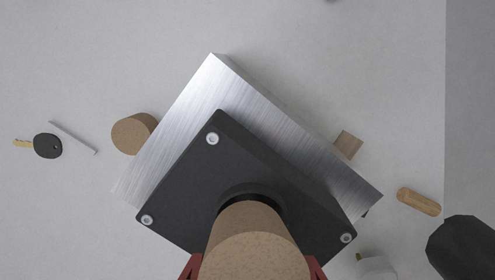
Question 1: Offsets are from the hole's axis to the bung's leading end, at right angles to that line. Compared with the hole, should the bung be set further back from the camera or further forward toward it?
Further back

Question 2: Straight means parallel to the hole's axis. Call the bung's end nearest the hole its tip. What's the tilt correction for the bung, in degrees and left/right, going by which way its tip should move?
3° right

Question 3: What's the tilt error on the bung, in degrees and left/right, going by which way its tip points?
3° left

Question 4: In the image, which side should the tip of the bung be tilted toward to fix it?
Right

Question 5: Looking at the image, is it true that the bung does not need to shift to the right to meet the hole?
No

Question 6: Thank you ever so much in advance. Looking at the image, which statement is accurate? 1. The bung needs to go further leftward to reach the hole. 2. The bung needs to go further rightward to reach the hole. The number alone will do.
2

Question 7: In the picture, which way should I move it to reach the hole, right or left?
right

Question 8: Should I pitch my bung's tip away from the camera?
No.
